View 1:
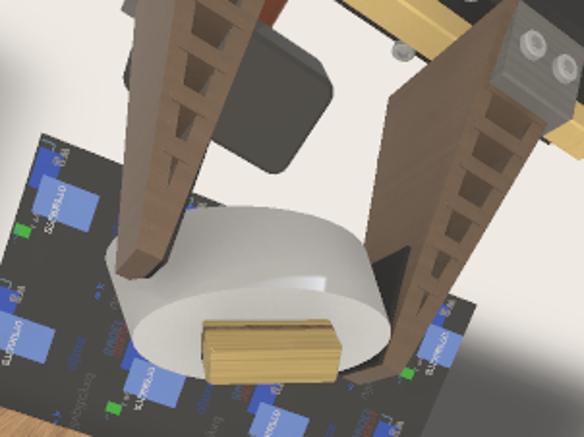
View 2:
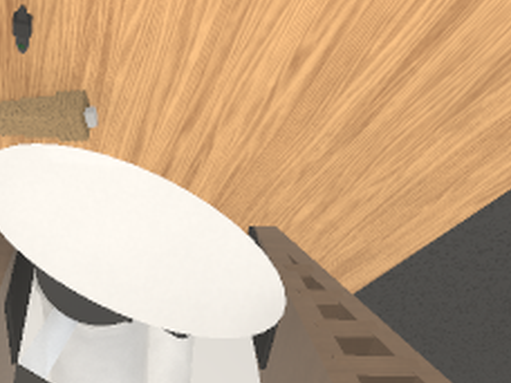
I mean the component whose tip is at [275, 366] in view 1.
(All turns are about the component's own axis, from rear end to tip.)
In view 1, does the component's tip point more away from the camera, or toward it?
Toward

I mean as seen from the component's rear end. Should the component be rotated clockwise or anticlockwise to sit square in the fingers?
Anticlockwise

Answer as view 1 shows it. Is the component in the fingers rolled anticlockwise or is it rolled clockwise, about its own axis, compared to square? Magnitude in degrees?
Anticlockwise, 26 deg
